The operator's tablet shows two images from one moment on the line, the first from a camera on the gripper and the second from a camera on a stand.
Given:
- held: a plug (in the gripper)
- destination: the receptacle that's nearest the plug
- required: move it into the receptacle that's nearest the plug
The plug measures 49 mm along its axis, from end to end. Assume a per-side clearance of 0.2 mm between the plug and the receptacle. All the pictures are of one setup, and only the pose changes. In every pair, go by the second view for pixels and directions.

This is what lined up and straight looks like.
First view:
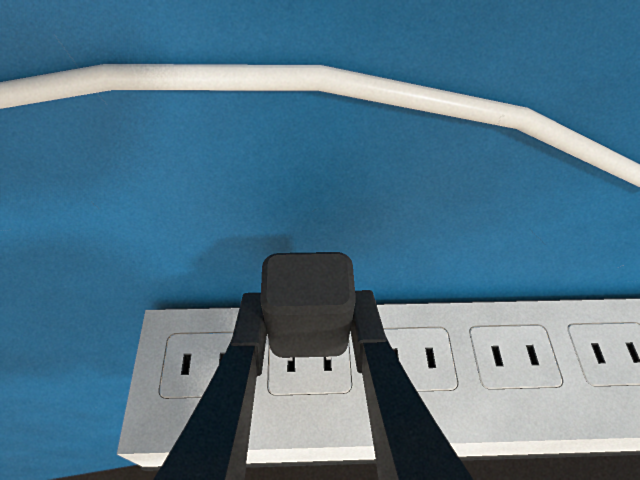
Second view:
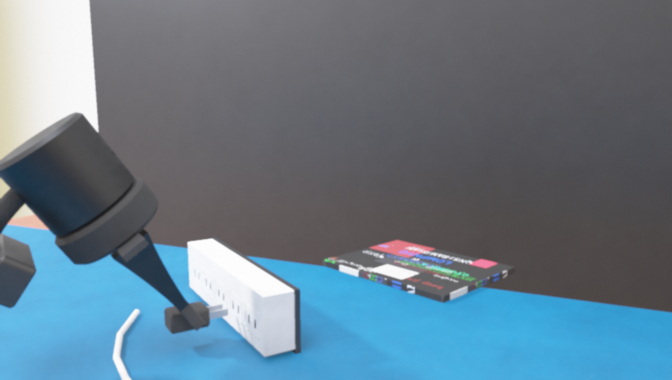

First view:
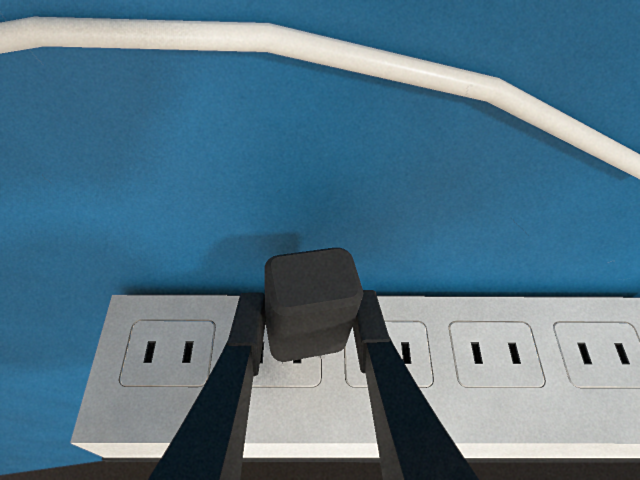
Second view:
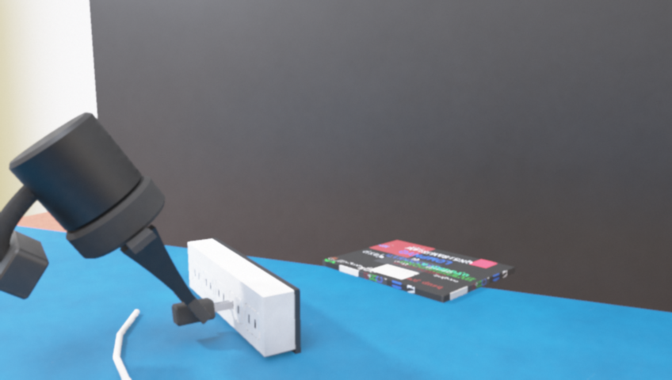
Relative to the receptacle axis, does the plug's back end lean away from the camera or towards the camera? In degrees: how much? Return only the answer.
away, 5 degrees
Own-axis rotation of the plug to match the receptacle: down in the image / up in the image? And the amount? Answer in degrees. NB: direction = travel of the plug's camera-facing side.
down, 13 degrees
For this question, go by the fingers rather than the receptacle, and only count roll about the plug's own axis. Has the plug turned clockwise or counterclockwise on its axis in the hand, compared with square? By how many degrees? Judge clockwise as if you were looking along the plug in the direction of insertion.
counterclockwise, 11 degrees
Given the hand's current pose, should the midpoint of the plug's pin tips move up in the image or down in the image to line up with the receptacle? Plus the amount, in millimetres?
down, 3.6 mm
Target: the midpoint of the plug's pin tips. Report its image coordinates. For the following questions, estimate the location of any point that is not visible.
(231, 303)
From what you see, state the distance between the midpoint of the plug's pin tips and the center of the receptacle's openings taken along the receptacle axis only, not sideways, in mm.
1.0 mm

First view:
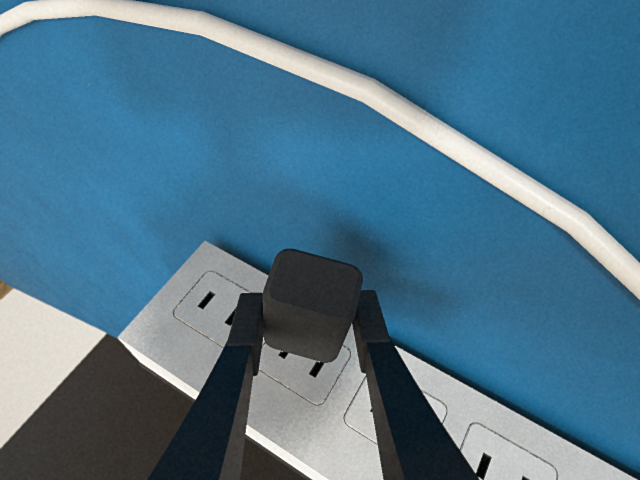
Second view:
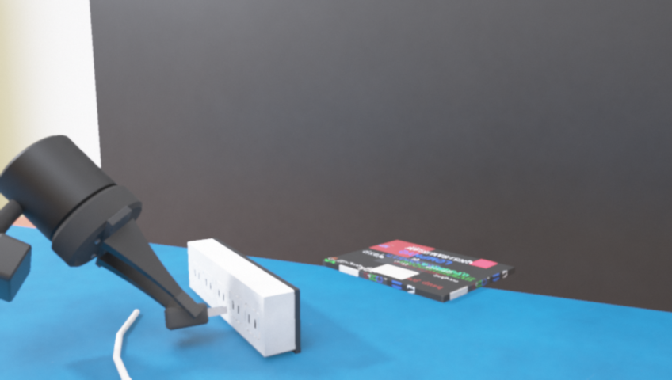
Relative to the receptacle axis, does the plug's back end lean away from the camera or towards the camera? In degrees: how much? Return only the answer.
away, 5 degrees
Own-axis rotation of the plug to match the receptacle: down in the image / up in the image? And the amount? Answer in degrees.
down, 17 degrees
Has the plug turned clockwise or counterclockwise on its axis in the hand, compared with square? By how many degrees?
clockwise, 16 degrees
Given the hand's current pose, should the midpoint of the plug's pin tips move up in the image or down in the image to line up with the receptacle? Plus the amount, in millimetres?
0.0 mm
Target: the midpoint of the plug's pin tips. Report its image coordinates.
(225, 309)
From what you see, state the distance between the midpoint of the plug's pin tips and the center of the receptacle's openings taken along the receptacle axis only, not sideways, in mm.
9.3 mm
